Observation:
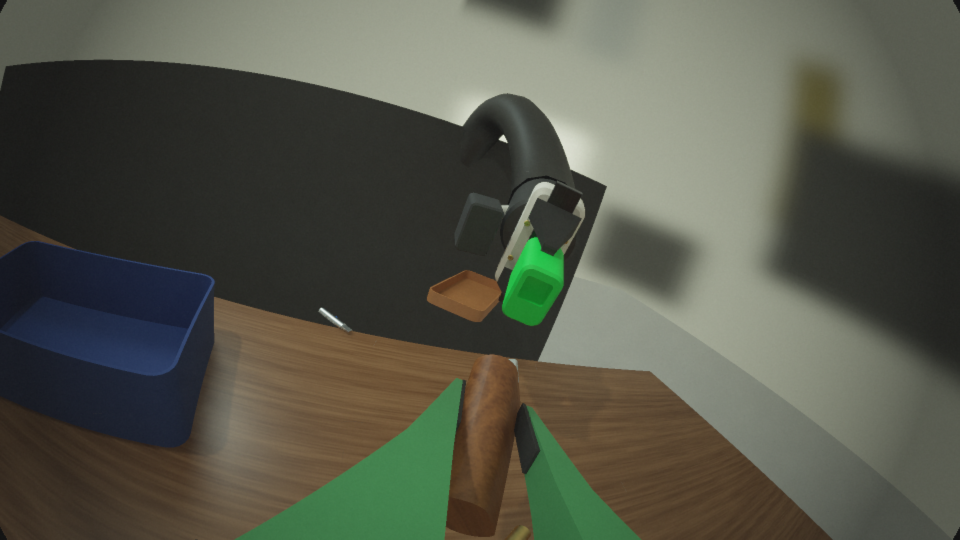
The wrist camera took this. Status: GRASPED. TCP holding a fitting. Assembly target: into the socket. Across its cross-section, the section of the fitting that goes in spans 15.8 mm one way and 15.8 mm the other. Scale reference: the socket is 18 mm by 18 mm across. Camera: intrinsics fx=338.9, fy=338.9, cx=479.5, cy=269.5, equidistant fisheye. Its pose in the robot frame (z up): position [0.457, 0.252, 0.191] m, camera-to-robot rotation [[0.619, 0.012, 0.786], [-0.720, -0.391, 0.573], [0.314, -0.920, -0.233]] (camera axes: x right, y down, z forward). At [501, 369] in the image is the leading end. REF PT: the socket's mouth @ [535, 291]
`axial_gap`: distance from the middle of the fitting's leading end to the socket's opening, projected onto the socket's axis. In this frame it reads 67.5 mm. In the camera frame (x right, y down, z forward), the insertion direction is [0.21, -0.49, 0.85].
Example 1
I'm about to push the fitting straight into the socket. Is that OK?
No. Twist the fitting 28° clockwise, as seen from its tail end. Move the fitting 0.010 m to the right and 0.002 m nearer to the camera. Then slide it straight in.
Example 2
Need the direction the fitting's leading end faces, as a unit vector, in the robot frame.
[0.79, 0.52, 0.32]
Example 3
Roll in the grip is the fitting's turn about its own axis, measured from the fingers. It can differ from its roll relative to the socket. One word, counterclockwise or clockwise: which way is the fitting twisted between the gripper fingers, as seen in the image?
counterclockwise
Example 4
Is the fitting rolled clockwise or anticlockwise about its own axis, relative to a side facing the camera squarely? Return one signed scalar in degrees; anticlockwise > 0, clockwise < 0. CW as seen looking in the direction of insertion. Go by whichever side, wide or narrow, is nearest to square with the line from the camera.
14
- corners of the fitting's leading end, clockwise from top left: [484, 357], [516, 359], [518, 381], [488, 379]
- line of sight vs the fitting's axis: 47°
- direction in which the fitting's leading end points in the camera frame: [0.21, -0.49, 0.85]
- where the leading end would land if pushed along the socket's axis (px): [519, 292]
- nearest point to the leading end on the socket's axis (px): [522, 370]
